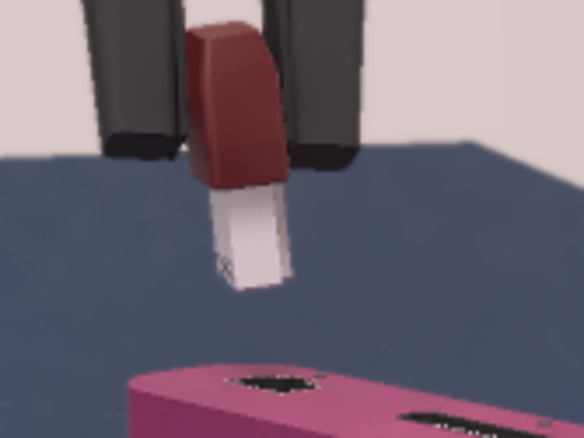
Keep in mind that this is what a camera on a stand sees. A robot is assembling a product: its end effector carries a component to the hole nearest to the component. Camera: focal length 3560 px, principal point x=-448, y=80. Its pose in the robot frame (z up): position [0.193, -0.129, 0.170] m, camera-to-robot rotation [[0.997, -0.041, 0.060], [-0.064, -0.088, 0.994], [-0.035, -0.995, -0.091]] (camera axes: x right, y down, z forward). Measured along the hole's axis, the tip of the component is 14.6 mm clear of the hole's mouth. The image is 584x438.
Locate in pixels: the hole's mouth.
x=273, y=384
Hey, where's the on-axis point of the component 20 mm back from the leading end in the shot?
x=235, y=143
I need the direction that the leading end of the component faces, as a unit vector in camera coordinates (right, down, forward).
[0.13, 0.98, 0.14]
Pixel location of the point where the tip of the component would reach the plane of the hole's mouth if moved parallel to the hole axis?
x=251, y=380
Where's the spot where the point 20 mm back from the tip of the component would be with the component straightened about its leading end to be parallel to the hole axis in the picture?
x=247, y=141
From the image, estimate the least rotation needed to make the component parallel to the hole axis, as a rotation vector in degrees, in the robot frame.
[-3, 6, 0]
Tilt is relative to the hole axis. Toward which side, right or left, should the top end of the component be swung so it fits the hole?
right
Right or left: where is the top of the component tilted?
left
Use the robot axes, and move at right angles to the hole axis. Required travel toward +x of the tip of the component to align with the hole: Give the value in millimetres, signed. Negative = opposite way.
2.1
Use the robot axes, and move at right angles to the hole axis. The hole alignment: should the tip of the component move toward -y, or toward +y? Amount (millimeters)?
3.9 mm -y
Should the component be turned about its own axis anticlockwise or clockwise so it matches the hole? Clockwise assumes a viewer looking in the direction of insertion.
Anticlockwise
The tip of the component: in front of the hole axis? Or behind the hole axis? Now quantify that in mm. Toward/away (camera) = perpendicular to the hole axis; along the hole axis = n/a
Can't tell exactly from this view: somewhere between 2.0 mm in front and 10.0 mm behind. I'd look again from closer, or from another side.
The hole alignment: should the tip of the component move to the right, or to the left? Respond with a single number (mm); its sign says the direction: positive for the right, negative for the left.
3.1
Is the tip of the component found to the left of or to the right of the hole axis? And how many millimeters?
3.1 mm left
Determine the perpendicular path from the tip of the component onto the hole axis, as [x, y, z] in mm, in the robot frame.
[2.1, -3.9, 0.0]
